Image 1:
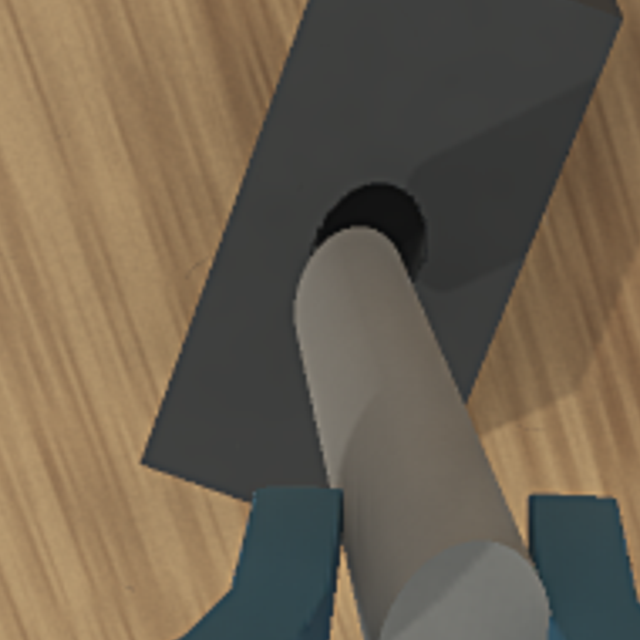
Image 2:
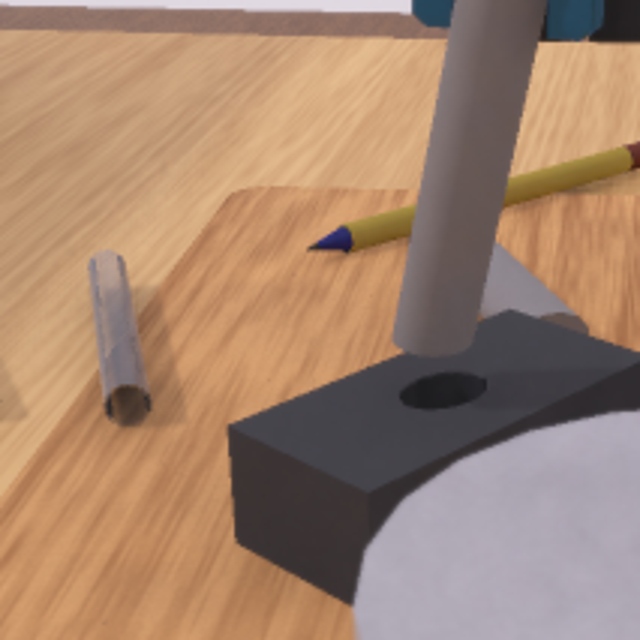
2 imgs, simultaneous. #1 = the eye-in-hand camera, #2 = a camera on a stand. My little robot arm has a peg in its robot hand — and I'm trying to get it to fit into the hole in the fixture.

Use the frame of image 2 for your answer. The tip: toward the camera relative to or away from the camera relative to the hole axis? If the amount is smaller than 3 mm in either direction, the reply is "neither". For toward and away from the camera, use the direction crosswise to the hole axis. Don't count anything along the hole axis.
neither
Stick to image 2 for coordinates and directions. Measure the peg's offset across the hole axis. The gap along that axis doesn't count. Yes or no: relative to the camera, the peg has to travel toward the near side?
No
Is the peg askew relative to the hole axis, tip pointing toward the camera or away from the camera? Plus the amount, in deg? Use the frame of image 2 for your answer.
Away, 2°
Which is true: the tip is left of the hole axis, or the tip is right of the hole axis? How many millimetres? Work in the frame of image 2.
Left, 1.9 mm
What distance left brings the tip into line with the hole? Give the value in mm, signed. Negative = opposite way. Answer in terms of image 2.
-1.9
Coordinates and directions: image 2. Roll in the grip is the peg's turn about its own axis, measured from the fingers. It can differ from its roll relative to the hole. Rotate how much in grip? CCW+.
+10°
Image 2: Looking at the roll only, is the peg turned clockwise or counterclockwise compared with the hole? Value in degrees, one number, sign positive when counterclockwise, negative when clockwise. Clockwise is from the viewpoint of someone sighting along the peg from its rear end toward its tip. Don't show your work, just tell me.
+9
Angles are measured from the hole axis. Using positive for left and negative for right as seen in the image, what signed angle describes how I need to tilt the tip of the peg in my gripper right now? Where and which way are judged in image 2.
-11°
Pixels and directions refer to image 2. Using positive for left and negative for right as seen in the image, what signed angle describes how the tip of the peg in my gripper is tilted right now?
11°
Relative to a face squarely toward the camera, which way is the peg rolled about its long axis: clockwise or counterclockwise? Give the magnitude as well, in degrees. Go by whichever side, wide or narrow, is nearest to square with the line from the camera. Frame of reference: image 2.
Clockwise, 30°
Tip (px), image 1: [350, 301]
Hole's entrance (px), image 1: [368, 254]
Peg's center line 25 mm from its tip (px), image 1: [378, 387]
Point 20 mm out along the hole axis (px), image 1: [355, 321]
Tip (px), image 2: [432, 338]
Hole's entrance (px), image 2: [443, 389]
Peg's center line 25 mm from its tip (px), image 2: [461, 196]
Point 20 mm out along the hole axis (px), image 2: [444, 279]
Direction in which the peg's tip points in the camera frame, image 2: [-0.16, 0.84, 0.52]
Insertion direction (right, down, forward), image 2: [0.02, 0.87, 0.49]
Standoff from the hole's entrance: 10.1 mm
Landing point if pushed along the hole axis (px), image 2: [432, 392]
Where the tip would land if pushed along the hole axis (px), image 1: [357, 268]
